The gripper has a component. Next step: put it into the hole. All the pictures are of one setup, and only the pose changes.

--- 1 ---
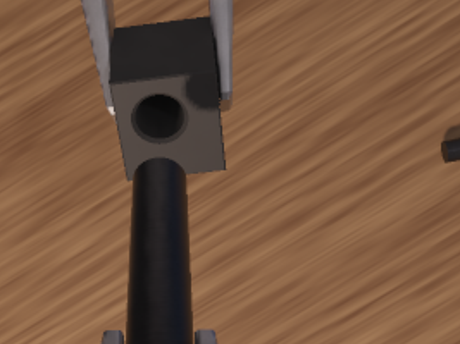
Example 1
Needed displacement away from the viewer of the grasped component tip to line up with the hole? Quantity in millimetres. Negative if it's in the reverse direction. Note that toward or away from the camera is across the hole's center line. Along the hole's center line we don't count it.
0.0
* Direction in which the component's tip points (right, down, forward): [0.00, -0.63, 0.77]
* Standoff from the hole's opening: 28.7 mm

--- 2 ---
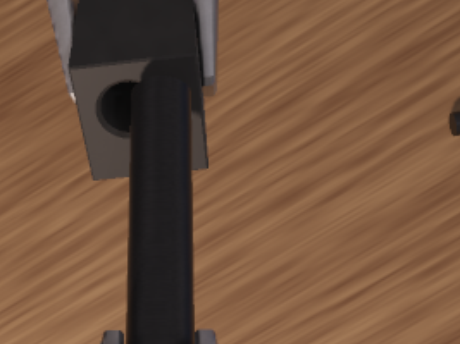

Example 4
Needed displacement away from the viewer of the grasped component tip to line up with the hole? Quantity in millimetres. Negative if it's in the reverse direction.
6.3
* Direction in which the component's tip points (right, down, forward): [0.00, -0.90, 0.43]
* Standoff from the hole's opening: 4.3 mm
